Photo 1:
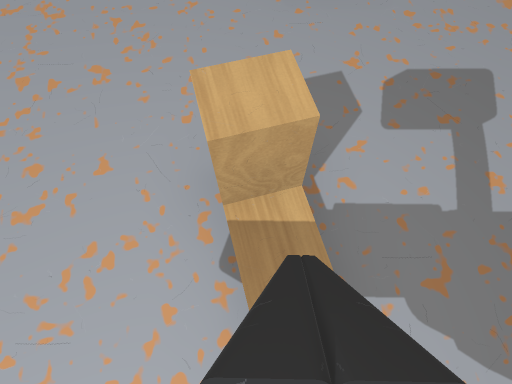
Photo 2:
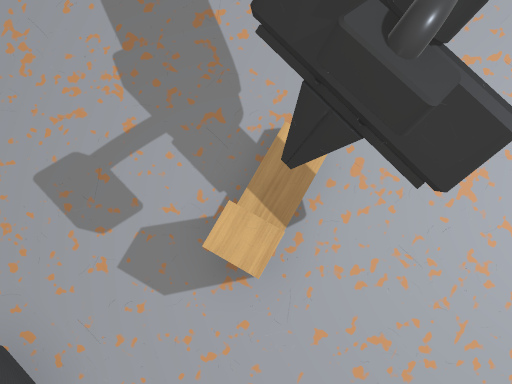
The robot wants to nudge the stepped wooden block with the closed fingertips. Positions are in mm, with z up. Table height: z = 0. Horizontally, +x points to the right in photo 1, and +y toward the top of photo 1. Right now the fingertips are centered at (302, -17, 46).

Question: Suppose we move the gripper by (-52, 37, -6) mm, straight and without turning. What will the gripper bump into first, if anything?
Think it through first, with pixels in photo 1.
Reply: Path of the gripper's tip: (299, 268) to (160, 177)
Height above the table: 46 mm to 40 mm
Nothing is in the way.
Answer: Nothing

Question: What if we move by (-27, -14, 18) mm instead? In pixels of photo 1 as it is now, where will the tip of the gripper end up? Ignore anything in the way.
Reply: (207, 307)

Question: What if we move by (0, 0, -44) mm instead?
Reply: (289, 290)

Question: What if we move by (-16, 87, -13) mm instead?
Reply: (253, 92)
